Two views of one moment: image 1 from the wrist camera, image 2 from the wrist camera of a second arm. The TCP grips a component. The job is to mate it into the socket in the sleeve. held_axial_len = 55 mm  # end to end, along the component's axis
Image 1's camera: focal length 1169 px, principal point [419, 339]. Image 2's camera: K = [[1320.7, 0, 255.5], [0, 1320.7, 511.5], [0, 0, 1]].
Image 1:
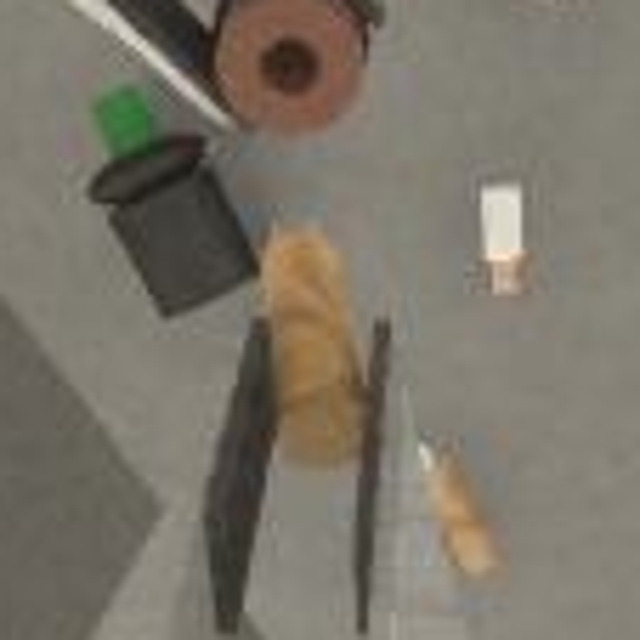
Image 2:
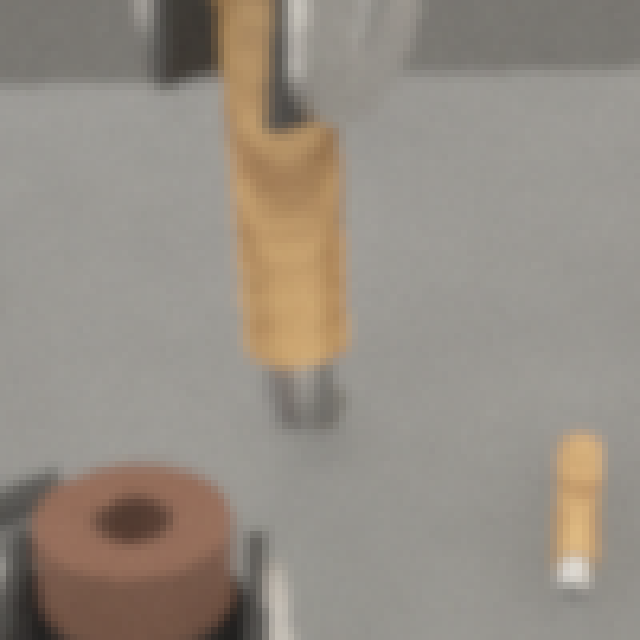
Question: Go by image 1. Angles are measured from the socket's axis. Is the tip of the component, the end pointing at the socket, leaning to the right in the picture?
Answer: No
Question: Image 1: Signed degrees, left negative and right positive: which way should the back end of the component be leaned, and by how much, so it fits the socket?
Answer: -5°
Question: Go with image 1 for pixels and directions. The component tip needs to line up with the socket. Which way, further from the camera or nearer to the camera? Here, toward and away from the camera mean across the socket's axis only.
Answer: nearer
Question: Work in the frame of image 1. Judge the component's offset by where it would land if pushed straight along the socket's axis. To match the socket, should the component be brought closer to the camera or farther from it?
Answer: Closer
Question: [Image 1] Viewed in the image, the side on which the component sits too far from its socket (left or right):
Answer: Right
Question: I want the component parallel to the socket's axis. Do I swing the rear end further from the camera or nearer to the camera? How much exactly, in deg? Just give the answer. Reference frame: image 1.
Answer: further, 1°
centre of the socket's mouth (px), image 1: [289, 67]
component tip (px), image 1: [295, 238]
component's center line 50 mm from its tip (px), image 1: [321, 414]
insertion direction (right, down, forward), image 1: [-0.07, -0.57, 0.82]
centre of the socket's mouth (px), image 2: [133, 517]
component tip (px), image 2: [300, 412]
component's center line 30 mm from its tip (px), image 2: [286, 189]
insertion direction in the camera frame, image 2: [0.00, 0.82, 0.57]
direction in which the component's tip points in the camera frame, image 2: [0.07, 0.85, 0.52]
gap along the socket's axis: 0.0005 m
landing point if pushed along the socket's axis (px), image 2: [300, 416]
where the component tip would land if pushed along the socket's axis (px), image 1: [295, 236]
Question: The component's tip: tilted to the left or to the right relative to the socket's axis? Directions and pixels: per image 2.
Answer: right
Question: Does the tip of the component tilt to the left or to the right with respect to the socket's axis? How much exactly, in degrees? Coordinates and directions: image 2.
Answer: right, 4°
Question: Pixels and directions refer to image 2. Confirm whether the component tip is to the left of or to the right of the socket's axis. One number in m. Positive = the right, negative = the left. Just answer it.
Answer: 0.0209
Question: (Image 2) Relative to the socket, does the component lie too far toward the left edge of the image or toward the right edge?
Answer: It lies too far toward the right edge.
